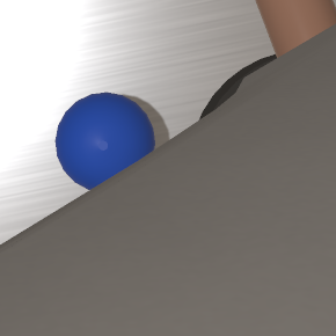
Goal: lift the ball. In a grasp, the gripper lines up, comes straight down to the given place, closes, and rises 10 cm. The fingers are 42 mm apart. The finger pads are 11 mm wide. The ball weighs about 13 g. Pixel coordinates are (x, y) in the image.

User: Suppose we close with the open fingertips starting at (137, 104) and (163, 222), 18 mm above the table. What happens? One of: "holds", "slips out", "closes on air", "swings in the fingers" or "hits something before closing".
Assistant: hits something before closing
